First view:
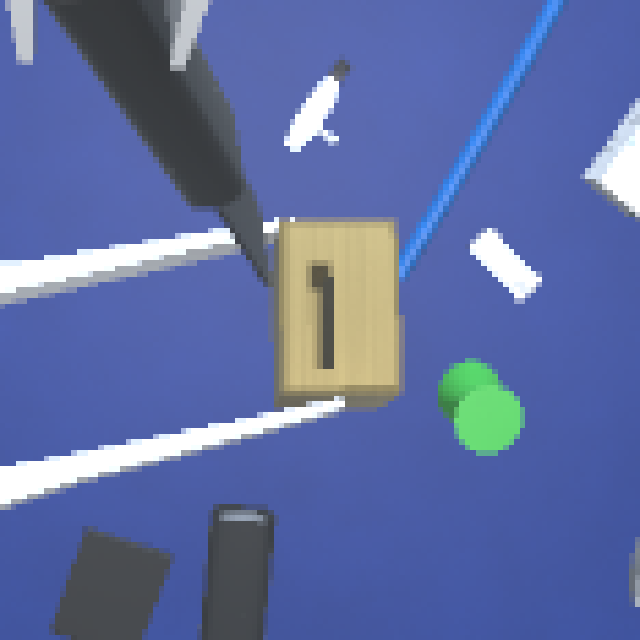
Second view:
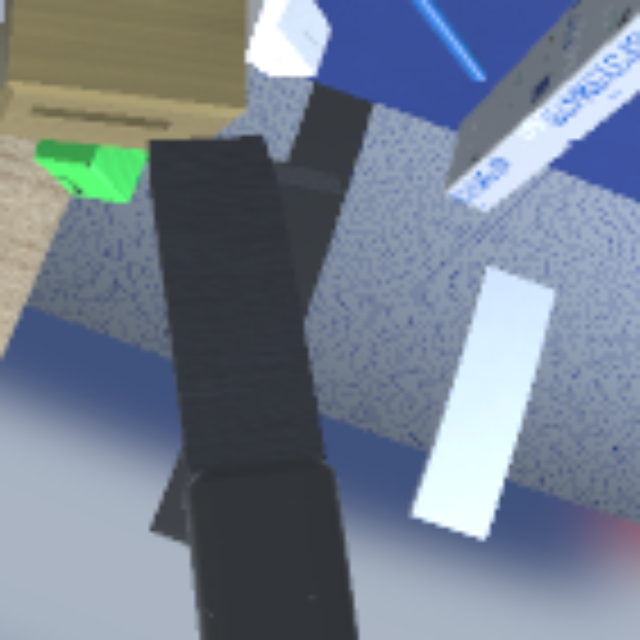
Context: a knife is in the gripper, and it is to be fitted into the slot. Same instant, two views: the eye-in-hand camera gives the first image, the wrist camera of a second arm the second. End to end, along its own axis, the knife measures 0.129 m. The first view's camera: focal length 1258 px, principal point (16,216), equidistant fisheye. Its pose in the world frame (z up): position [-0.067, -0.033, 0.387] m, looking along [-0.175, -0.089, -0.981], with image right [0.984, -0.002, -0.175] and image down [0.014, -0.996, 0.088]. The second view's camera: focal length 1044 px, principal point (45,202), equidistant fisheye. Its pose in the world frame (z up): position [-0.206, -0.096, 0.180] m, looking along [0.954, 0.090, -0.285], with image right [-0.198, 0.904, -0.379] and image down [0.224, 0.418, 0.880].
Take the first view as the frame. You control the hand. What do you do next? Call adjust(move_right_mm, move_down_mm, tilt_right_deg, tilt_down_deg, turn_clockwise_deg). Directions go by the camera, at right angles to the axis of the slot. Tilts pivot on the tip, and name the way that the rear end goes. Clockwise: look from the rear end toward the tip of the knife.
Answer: adjust(12.2, 14.4, 13, 6, 7)
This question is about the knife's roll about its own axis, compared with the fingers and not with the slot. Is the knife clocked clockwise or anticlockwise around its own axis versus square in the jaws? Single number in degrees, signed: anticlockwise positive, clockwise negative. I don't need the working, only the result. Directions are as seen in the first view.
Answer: 6.7
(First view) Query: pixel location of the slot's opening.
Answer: (321,316)
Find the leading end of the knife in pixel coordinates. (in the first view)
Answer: (264,248)
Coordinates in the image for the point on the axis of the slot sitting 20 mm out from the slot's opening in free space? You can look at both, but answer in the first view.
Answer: (330,299)
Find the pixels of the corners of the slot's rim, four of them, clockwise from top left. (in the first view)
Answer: (309,263), (331,263), (333,369), (310,369)
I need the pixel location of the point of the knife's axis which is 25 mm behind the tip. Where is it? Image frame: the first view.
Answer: (241,208)
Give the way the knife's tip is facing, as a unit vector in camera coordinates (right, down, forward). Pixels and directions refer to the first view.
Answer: [0.36, 0.34, 0.87]
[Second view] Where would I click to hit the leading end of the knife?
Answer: (206,138)
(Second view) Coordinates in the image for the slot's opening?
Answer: (101,117)
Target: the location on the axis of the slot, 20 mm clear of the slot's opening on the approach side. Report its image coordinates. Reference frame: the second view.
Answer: (95,237)
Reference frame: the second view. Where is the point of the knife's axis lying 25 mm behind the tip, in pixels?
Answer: (231,290)
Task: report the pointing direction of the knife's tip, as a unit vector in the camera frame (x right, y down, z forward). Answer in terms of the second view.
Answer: [-0.08, -0.91, 0.42]
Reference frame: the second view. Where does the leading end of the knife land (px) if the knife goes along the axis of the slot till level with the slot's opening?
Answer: (207,105)
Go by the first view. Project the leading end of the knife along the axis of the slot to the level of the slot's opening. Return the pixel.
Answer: (263,253)
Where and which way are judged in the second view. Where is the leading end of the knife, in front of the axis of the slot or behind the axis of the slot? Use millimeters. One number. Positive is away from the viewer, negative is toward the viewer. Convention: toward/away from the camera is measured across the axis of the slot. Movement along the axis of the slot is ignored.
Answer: -8.5
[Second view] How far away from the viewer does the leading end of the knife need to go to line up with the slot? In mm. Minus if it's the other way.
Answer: 8.5
